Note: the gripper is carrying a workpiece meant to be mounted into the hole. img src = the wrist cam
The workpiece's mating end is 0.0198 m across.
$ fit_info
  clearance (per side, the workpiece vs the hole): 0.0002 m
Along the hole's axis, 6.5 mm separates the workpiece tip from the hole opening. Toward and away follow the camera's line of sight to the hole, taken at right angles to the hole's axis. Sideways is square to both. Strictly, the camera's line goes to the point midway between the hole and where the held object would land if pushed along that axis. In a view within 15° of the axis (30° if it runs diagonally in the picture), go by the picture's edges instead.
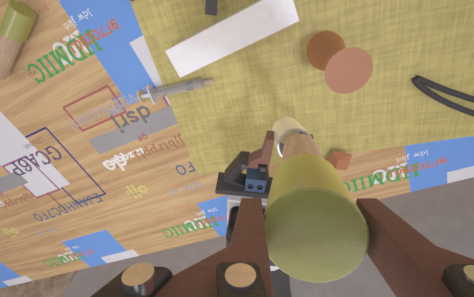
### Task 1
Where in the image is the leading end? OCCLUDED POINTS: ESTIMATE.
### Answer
[299, 149]
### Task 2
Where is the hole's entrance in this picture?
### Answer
[295, 146]
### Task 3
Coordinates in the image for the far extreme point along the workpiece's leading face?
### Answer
[307, 162]
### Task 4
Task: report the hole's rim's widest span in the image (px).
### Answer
33 px
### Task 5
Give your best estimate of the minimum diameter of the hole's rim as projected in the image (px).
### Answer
30 px
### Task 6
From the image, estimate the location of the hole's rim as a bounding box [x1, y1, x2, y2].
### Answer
[279, 130, 311, 161]
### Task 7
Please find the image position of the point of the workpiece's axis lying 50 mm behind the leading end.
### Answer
[303, 173]
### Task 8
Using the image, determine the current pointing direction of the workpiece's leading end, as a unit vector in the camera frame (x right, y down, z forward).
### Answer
[0.21, -0.20, 0.96]
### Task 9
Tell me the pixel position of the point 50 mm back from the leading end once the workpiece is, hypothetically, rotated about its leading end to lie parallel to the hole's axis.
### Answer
[321, 183]
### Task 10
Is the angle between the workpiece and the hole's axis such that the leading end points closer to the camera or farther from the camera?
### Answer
Farther
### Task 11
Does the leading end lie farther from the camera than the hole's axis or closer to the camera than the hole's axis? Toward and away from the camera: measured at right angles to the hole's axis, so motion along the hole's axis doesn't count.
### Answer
Farther
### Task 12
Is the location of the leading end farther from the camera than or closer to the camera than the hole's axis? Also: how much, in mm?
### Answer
Farther, 1.4 mm
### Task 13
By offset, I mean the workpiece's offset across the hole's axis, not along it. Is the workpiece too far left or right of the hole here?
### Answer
right
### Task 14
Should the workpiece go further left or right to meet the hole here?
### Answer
left
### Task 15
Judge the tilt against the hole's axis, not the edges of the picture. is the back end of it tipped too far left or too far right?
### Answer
left
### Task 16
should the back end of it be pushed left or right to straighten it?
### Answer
right
